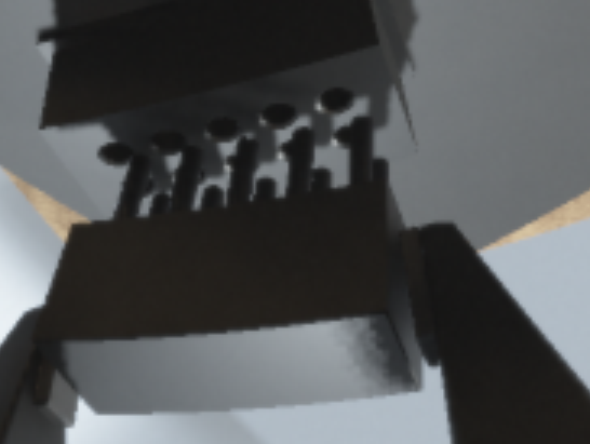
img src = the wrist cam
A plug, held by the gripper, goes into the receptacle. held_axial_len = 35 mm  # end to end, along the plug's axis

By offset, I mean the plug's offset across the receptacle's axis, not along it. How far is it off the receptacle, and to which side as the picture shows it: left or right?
3 mm to the right

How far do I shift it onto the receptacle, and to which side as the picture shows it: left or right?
3 mm to the left

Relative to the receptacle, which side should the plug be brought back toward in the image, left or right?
Left

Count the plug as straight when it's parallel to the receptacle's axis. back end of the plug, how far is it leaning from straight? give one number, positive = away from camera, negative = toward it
-6°

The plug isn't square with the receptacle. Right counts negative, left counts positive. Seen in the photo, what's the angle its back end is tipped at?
9°

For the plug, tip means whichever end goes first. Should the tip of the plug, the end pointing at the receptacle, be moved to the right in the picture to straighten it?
No

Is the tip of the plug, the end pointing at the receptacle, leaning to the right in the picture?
Yes
